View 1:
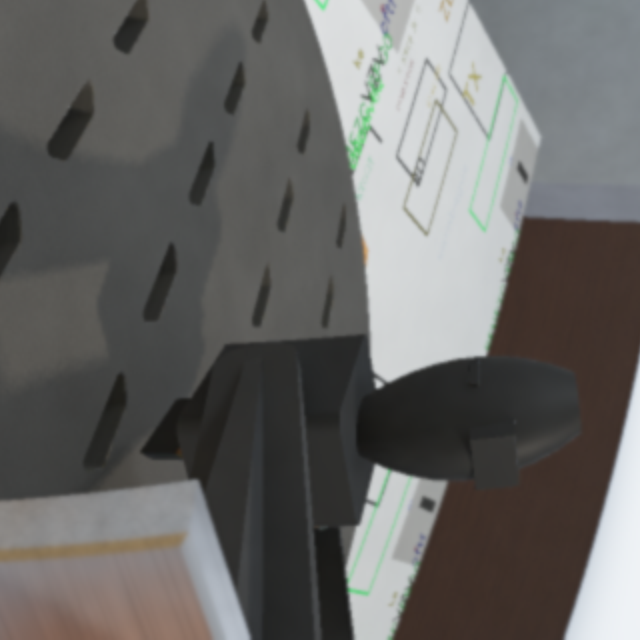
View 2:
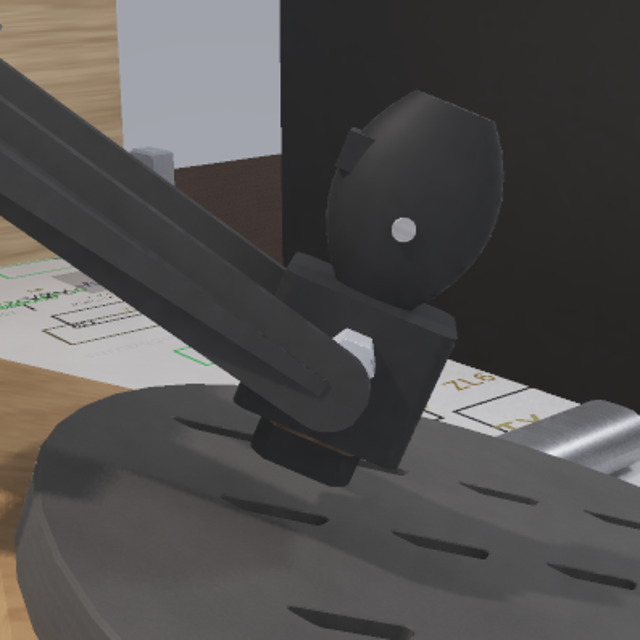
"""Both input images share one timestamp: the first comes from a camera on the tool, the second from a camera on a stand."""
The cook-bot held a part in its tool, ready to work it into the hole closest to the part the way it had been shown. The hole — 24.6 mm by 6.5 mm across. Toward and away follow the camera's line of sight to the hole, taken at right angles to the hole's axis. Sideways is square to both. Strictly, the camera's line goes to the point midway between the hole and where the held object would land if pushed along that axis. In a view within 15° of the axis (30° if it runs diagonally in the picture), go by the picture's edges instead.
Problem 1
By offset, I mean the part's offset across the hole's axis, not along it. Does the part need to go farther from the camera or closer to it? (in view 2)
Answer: Farther from the camera, by 2 mm.
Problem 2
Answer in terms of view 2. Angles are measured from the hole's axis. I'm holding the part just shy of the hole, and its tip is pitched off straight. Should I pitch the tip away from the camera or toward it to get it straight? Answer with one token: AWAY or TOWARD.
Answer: TOWARD
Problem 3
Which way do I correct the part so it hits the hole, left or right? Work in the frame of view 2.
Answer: left
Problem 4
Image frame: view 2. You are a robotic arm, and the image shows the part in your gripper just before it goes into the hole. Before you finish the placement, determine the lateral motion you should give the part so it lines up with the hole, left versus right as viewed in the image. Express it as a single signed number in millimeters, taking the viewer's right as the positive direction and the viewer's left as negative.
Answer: -1 mm
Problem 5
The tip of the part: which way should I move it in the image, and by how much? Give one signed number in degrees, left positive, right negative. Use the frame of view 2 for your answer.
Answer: -3.9°
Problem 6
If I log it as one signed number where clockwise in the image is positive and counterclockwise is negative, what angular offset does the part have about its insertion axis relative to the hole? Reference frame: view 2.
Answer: 23.0°
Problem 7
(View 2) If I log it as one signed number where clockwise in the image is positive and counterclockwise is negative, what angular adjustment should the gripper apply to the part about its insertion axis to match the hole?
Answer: -23.0°
